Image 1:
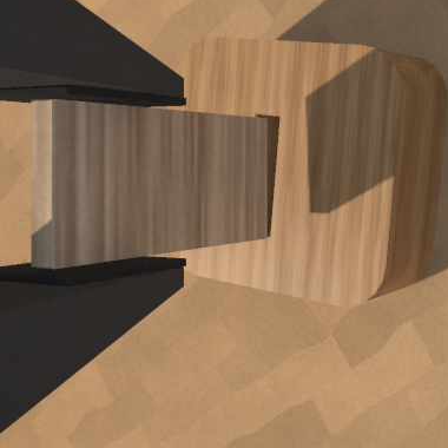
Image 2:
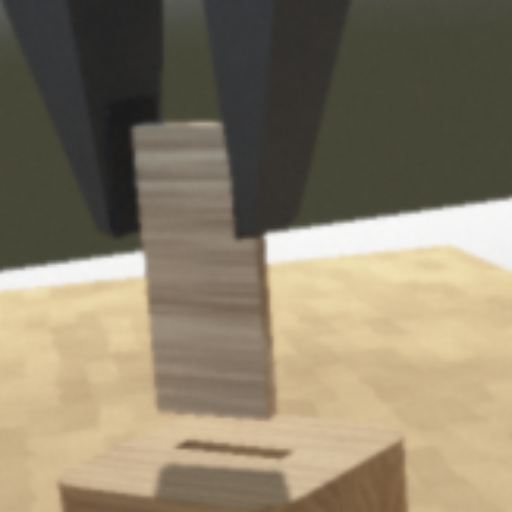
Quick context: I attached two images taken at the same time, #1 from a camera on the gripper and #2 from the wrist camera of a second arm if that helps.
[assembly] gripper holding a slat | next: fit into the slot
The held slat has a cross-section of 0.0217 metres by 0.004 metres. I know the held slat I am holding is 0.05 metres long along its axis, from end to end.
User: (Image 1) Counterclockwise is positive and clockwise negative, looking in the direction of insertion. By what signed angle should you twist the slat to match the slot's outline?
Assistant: -6.4°
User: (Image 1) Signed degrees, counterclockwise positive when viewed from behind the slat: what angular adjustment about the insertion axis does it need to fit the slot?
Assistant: -6.4
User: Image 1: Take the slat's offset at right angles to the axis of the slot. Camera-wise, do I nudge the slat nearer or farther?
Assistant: farther
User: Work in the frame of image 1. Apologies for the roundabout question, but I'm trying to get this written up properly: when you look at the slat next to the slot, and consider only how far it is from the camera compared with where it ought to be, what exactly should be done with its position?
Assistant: Move it farther from the camera
